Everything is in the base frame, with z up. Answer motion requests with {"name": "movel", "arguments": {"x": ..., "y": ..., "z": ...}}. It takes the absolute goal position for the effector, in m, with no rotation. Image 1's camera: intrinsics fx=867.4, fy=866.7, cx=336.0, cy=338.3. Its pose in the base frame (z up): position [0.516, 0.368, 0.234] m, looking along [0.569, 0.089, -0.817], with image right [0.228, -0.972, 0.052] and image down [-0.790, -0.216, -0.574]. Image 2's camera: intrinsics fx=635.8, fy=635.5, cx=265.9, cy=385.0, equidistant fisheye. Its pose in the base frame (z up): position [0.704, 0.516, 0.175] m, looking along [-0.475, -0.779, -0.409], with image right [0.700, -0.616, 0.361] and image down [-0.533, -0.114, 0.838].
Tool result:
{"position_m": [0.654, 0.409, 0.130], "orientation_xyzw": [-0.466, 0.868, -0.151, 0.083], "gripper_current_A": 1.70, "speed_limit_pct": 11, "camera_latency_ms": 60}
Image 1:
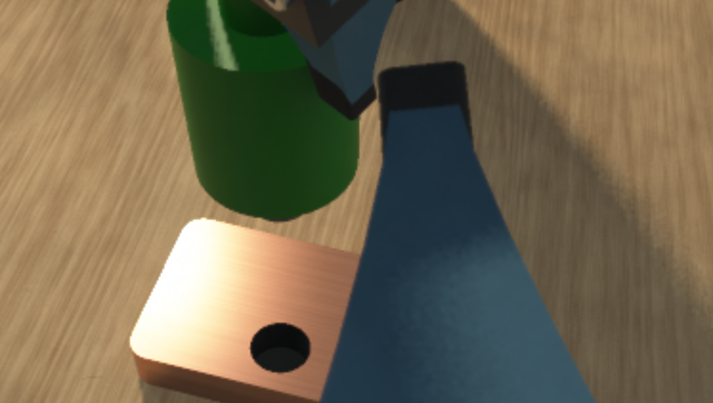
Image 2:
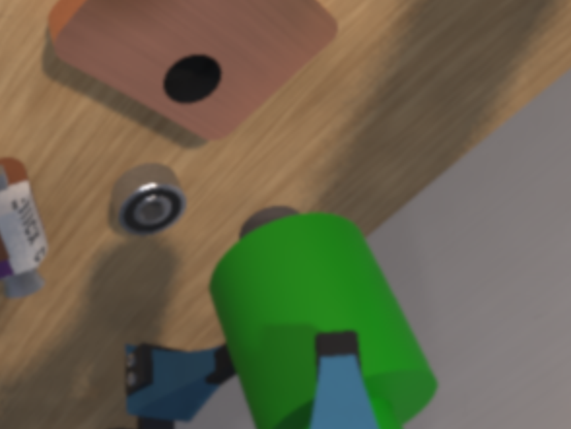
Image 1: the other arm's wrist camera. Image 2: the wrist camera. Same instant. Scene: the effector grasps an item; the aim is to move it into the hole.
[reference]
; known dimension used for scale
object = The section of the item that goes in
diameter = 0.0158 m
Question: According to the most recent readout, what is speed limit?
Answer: 11%
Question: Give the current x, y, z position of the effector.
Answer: [0.654, 0.409, 0.130]
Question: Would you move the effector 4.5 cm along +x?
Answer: {"name": "movel", "arguments": {"x": 0.699, "y": 0.409, "z": 0.130}}
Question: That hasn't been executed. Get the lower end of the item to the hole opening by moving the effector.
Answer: {"name": "movel", "arguments": {"x": 0.654, "y": 0.409, "z": 0.067}}
